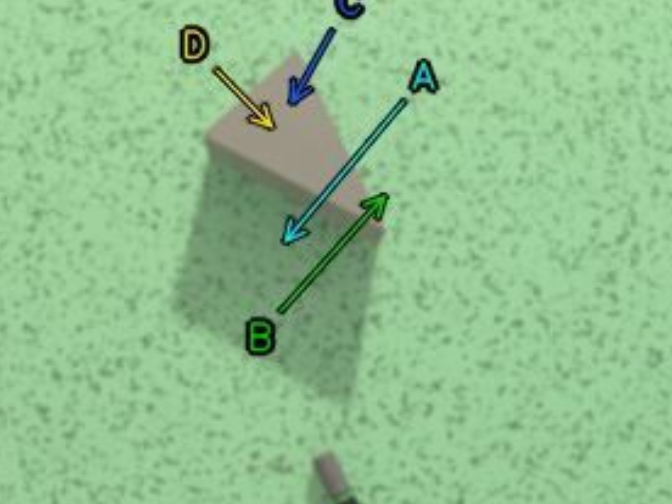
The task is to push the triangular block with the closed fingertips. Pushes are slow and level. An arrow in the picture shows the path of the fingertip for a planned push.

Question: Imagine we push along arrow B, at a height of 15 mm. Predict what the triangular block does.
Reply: It slides, and turns counterclockwise by about 30° (seen from above).
